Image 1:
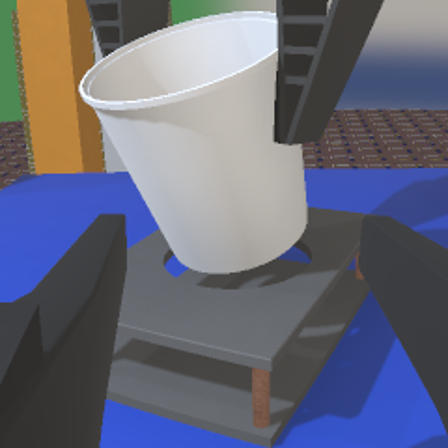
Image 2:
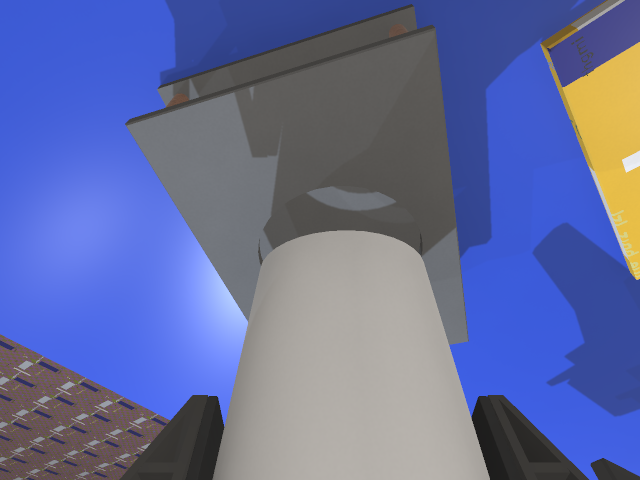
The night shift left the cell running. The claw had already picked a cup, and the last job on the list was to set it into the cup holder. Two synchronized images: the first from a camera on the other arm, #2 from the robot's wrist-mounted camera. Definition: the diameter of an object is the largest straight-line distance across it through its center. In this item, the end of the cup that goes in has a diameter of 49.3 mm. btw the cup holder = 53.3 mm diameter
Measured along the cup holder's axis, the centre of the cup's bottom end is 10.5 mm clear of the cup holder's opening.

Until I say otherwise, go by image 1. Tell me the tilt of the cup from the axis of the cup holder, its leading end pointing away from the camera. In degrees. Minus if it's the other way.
14
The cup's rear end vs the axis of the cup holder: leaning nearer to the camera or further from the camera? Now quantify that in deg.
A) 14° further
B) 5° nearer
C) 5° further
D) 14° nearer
D
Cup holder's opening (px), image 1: (237,255)
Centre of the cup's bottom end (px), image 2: (341,275)
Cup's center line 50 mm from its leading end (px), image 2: (348,462)
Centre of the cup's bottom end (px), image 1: (238,227)
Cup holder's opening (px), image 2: (340,256)
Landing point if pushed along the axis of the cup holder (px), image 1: (239,254)
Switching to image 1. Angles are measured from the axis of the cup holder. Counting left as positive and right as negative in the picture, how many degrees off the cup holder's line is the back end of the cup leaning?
12°
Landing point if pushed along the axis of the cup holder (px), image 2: (340,253)
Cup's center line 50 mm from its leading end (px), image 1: (199,101)
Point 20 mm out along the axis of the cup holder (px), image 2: (342,301)
